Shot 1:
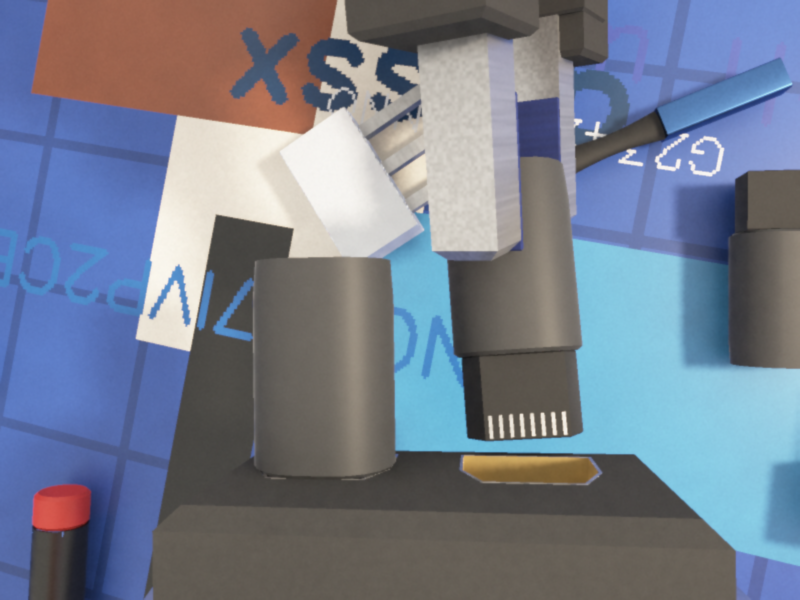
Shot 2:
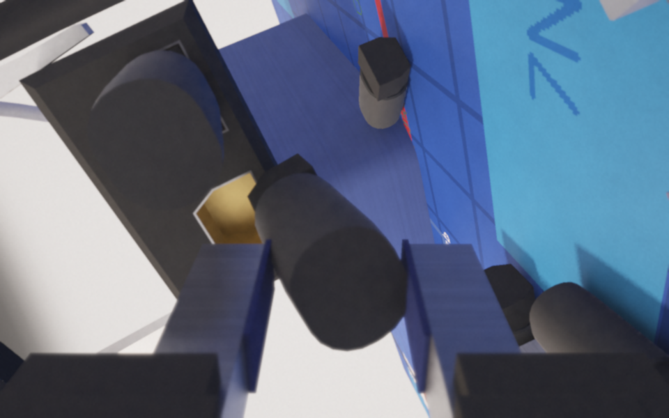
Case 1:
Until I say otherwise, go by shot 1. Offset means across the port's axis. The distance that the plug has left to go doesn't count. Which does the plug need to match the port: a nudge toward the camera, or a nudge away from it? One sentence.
It needs a nudge toward the camera.
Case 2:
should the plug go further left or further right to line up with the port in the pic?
further right
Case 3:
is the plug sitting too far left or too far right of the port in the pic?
too far left
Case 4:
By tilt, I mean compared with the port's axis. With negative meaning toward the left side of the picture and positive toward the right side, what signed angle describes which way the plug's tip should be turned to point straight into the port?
-4°
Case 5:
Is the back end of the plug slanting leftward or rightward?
It slants leftward.
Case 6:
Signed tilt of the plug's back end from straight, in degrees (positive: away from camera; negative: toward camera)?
+5°
